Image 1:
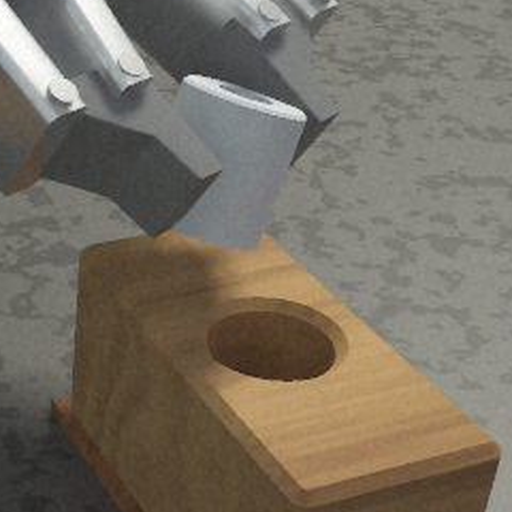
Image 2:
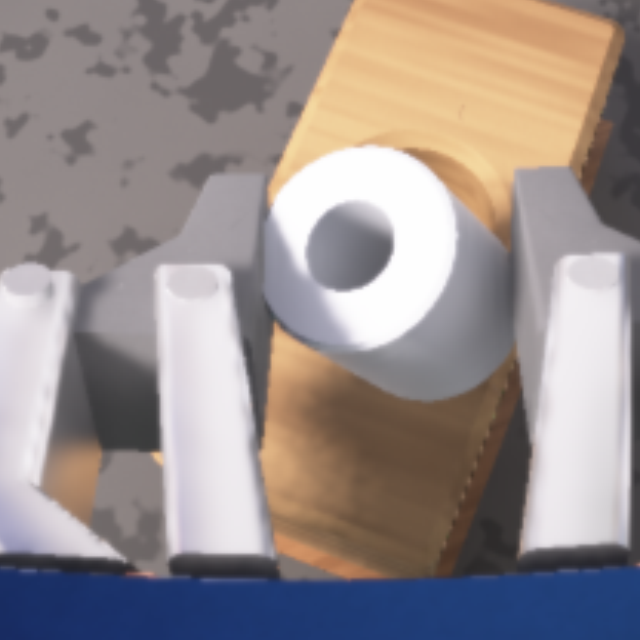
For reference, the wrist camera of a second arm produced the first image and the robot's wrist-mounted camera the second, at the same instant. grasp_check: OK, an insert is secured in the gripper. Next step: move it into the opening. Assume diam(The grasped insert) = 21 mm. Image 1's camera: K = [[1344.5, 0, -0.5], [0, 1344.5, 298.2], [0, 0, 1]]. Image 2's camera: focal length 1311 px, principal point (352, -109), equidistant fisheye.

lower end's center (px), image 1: (198, 226)
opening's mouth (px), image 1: (272, 337)
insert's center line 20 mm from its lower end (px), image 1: (239, 113)
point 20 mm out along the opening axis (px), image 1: (287, 233)
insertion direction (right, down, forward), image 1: [-0.02, 0.84, 0.54]
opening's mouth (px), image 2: (411, 220)
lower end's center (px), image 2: (432, 309)
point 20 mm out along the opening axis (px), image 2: (412, 159)
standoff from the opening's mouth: 15.1 mm
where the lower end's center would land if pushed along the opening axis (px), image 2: (430, 343)
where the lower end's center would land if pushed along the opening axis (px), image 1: (190, 302)
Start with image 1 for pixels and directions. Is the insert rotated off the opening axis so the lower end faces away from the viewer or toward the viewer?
toward
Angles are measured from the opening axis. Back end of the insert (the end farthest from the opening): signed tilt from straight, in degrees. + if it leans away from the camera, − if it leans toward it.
17°
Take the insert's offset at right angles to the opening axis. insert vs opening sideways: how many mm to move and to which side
14.4 mm, right
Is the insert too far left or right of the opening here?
left
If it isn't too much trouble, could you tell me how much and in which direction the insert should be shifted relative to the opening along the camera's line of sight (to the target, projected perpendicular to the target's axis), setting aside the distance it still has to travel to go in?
7.5 mm toward the camera
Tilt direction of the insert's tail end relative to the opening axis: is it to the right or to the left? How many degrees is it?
right, 12 degrees
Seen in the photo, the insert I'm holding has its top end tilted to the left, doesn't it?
No
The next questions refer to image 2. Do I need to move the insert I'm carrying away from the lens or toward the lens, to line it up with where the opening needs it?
I need to move it away from the lens.
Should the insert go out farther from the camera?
Yes
